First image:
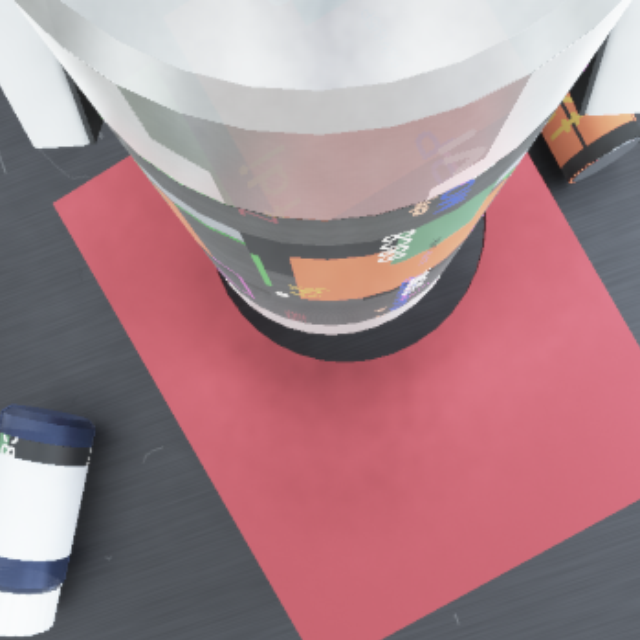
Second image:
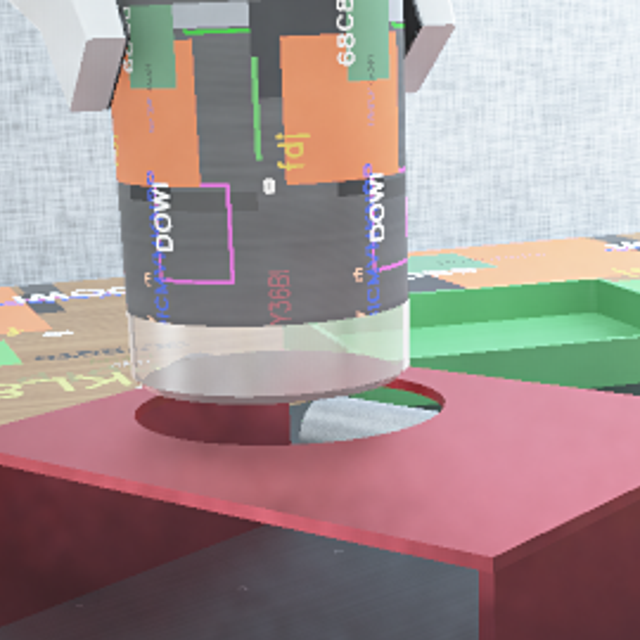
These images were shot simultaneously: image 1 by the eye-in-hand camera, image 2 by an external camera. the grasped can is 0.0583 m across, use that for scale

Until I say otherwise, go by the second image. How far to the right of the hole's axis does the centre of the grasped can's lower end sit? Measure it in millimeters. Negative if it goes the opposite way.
-3.6
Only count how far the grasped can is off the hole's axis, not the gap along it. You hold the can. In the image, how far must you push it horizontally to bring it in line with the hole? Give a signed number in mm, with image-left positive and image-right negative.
-3.6 mm
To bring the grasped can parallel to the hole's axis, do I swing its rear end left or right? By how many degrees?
0 deg
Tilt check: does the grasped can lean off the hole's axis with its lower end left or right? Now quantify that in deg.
0 deg
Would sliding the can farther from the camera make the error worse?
Yes
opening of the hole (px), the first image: [346, 224]
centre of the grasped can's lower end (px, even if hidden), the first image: [332, 207]
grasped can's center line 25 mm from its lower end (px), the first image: [331, 162]
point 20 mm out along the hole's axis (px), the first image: [347, 194]
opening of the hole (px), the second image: [290, 405]
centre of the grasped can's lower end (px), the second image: [271, 375]
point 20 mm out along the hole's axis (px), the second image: [285, 311]
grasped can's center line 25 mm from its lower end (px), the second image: [265, 255]
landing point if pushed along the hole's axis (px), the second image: [272, 405]
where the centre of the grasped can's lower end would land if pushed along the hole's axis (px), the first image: [332, 216]
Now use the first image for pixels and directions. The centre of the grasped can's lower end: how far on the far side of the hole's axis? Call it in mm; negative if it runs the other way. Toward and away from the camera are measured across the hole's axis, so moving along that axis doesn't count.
+1.8
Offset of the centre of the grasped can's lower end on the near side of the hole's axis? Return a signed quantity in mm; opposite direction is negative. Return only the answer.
-1.8
